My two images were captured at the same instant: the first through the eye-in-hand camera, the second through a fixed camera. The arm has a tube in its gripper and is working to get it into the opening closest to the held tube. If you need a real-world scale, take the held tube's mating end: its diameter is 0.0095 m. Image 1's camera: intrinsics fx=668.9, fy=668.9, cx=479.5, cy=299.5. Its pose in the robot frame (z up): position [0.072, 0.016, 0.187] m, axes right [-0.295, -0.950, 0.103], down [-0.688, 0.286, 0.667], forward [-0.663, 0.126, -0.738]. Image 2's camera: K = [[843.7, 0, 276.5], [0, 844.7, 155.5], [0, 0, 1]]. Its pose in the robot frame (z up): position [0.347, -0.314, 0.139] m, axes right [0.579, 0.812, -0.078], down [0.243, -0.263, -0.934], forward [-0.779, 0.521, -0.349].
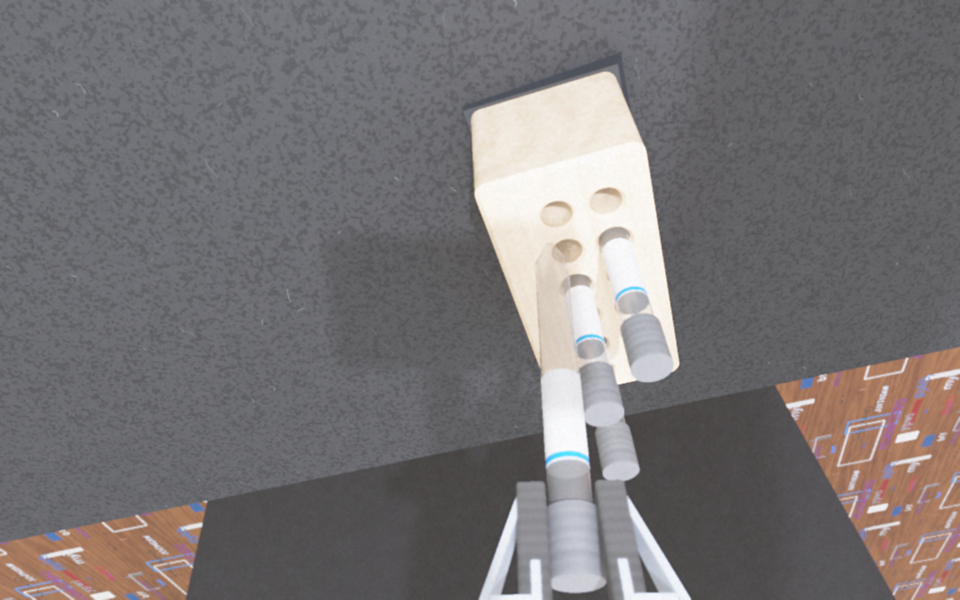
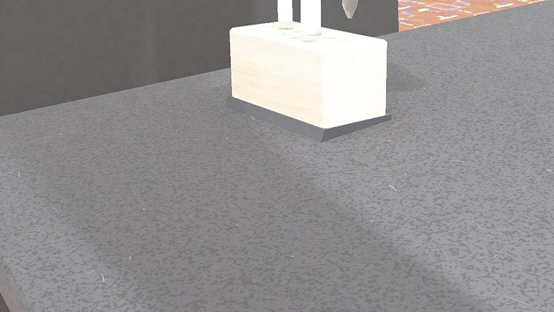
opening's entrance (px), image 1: (556, 216)
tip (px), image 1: (549, 245)
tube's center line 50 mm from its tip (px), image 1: (561, 387)
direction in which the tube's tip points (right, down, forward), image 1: [0.01, -0.75, 0.66]
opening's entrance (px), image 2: (344, 40)
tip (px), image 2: (349, 18)
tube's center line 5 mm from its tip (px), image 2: (349, 10)
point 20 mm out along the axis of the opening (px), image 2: (344, 8)
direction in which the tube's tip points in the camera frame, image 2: [0.01, 0.98, 0.21]
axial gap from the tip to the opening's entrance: 13.7 mm
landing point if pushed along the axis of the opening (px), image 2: (349, 40)
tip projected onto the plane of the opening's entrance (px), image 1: (544, 217)
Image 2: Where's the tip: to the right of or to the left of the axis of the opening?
right
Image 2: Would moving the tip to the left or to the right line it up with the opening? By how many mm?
left, 3.4 mm
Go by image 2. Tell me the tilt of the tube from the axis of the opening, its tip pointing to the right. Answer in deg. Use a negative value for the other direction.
0
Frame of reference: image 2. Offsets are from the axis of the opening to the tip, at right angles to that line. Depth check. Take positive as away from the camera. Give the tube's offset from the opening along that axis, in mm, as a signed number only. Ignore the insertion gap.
+1.8
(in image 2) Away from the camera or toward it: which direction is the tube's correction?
Toward the camera.
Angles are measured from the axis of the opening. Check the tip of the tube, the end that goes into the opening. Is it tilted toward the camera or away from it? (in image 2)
Toward the camera
